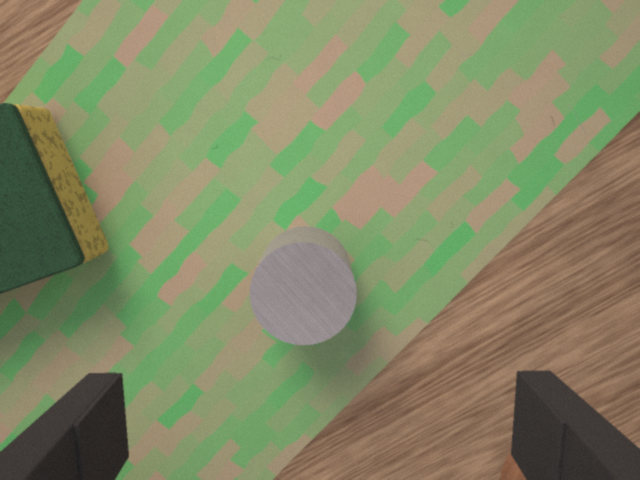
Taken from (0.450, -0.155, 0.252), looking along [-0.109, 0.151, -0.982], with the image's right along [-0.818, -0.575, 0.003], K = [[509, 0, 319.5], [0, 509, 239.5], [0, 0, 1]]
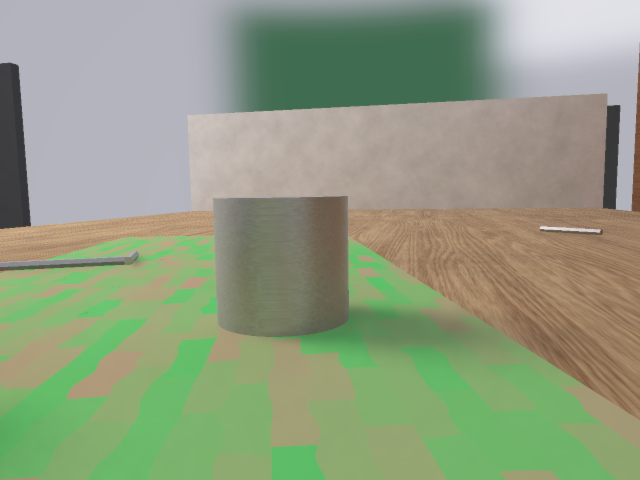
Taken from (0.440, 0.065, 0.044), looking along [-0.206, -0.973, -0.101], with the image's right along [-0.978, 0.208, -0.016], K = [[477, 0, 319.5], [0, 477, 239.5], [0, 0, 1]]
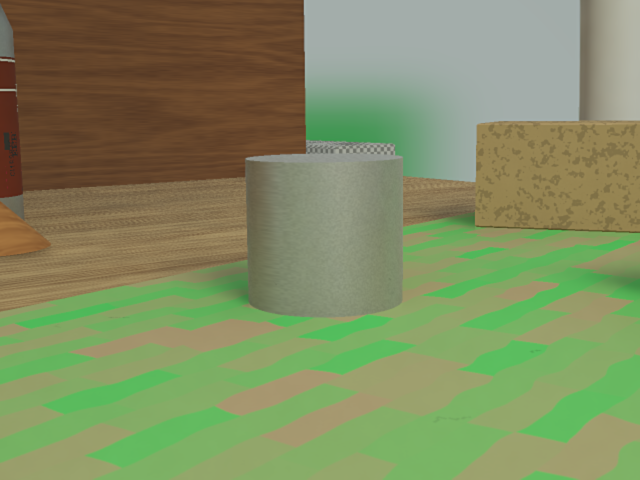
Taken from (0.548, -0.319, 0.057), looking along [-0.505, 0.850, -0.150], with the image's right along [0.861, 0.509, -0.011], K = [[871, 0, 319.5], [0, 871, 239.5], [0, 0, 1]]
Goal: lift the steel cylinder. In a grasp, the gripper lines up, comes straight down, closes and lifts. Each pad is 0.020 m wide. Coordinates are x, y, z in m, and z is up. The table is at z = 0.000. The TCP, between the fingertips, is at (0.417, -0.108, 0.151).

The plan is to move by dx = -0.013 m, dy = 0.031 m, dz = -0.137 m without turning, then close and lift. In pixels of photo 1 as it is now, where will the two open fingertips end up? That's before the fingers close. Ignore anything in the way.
(219, 330) and (389, 329)

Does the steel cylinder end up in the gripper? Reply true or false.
false

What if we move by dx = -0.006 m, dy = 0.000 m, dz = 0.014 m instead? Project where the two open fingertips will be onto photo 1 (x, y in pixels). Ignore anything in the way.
(128, 470) and (566, 467)
